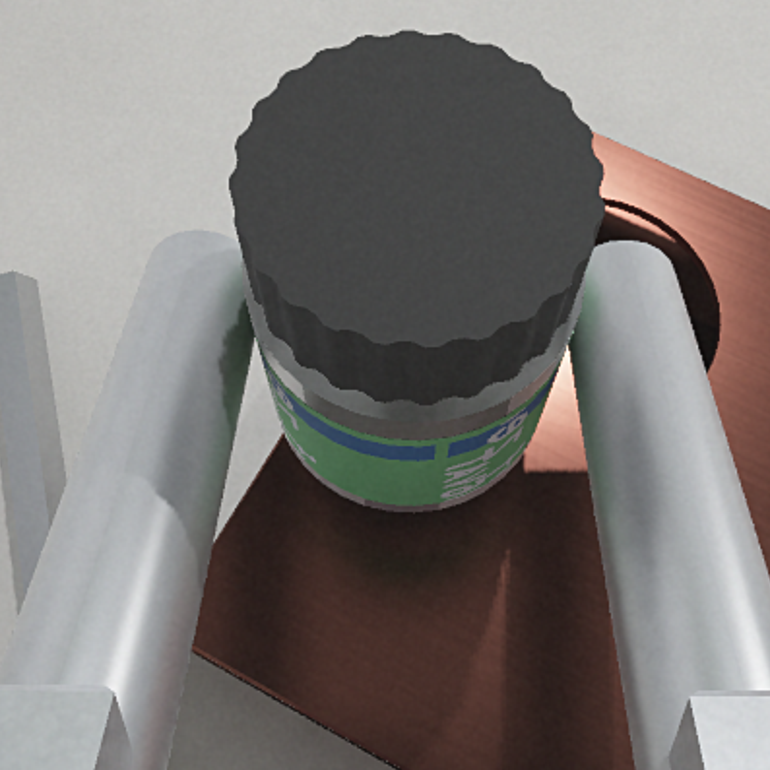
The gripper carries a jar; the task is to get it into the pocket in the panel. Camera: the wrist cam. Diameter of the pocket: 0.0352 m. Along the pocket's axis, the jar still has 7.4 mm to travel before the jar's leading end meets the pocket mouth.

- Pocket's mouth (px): [590, 306]
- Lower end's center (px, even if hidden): [409, 386]
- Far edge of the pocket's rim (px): [610, 199]
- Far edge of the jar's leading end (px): [435, 287]
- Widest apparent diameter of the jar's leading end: 231 px
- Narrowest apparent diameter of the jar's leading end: 214 px
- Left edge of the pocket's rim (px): [463, 278]
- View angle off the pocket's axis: 28°
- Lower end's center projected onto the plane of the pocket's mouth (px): [409, 408]

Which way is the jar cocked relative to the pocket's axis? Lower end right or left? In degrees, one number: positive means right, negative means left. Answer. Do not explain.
-1

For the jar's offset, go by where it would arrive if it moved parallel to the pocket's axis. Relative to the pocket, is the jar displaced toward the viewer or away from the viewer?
Toward the viewer

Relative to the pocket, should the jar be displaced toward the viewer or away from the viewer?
Away from the viewer

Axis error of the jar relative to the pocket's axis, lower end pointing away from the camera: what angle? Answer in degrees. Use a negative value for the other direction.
0
